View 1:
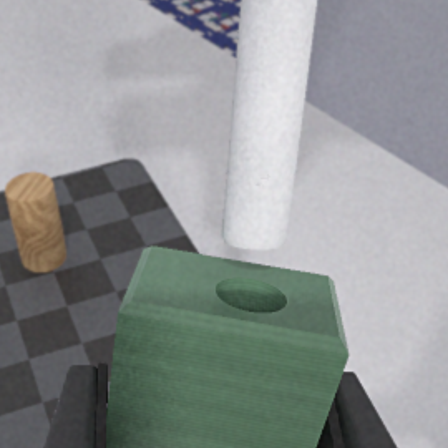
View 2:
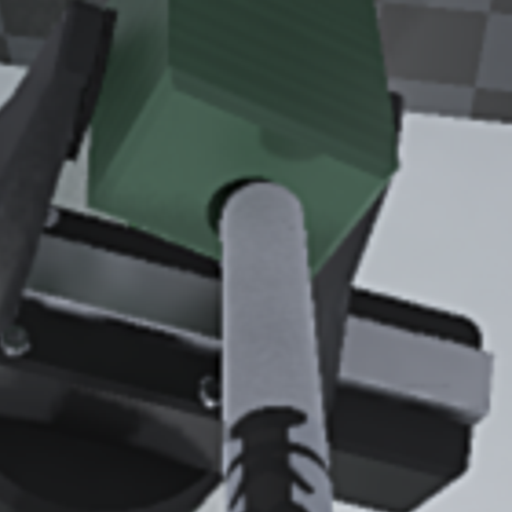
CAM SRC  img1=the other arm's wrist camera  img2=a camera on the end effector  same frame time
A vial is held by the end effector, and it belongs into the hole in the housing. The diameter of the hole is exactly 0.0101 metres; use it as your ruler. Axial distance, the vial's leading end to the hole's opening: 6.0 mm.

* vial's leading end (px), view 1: [253, 242]
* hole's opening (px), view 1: [250, 294]
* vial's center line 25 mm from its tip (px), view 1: [273, 46]
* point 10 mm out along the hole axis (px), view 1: [266, 228]
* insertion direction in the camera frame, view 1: [-0.09, 0.83, 0.55]
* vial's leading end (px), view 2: [262, 215]
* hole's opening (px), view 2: [248, 211]
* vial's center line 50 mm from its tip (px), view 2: [277, 496]
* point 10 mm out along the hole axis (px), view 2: [251, 268]
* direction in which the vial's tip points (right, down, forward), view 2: [0.08, -0.67, 0.74]
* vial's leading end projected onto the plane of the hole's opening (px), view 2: [260, 182]
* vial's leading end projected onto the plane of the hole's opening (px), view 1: [244, 280]

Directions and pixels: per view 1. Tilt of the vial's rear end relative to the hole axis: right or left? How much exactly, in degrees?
left, 7.0 degrees

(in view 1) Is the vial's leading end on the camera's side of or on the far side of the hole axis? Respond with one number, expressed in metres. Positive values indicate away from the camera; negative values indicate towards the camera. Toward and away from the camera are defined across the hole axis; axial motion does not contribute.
0.004

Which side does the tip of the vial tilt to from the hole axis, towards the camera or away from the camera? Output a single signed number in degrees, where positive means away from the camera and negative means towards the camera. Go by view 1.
-8.8

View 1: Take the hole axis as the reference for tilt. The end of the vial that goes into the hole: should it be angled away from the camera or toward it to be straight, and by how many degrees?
Away from the camera, 8.8°

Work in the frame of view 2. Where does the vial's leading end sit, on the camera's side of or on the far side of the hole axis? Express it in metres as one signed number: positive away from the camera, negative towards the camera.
-0.004

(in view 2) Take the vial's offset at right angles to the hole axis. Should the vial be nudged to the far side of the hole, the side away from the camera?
Yes
